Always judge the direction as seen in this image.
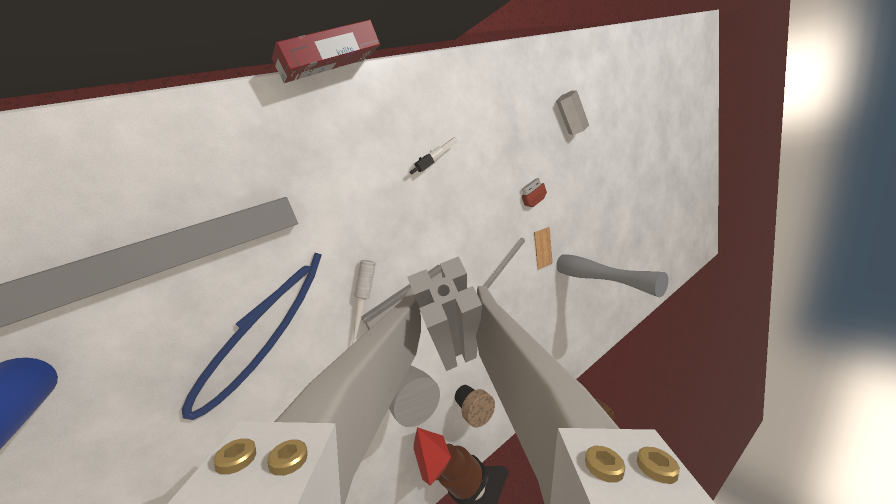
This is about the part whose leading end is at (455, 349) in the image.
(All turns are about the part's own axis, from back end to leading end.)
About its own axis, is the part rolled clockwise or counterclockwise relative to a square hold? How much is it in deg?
counterclockwise, 23°
